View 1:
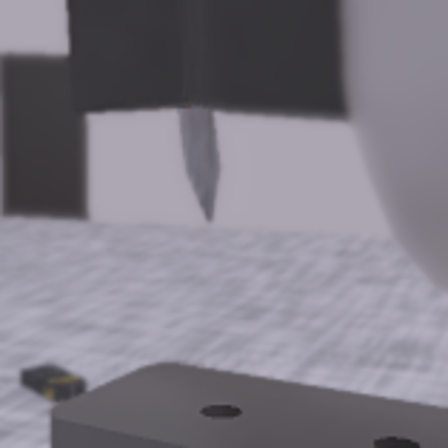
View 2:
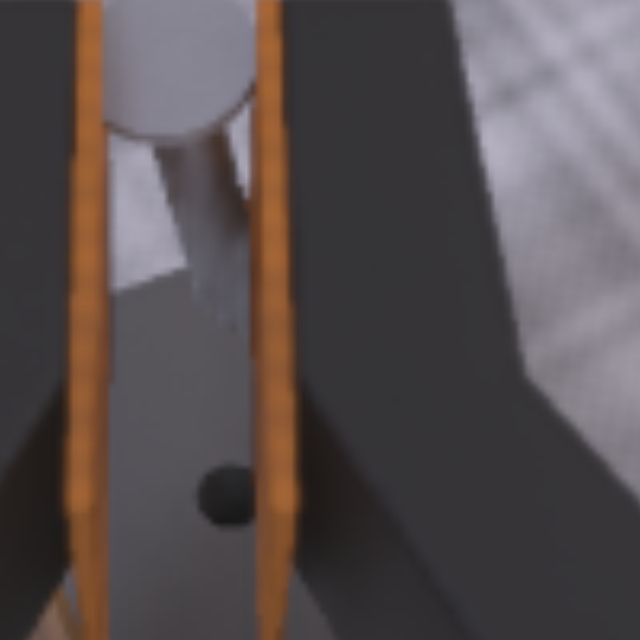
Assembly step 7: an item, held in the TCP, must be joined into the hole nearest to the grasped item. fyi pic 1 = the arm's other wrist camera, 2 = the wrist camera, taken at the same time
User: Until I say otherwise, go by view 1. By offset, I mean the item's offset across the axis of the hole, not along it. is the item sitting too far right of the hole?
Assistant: no
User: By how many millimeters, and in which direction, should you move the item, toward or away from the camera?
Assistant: 1.7 mm toward the camera
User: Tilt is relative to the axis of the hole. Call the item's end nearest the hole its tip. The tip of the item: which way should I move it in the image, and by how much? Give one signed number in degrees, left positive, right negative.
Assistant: 7°
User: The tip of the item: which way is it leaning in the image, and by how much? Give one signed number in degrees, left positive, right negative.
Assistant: -7°
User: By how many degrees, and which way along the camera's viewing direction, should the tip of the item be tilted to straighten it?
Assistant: 5° toward the camera
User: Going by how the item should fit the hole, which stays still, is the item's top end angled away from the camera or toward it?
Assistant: The top end is angled 5 degrees toward the camera.
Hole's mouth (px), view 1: x=221, y=411
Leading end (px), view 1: x=209, y=222
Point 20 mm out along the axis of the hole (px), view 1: x=220, y=241
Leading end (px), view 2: x=241, y=331
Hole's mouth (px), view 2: x=230, y=496
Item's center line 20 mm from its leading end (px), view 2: x=197, y=166
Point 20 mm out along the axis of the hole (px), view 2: x=238, y=376
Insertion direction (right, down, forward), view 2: [0.02, 0.47, 0.88]
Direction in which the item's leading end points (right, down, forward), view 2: [0.16, 0.47, 0.87]
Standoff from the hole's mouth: 22.0 mm
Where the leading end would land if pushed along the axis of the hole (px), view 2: x=233, y=468
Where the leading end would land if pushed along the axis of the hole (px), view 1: x=210, y=406
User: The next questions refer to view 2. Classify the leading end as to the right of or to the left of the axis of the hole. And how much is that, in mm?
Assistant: 0.1 mm right
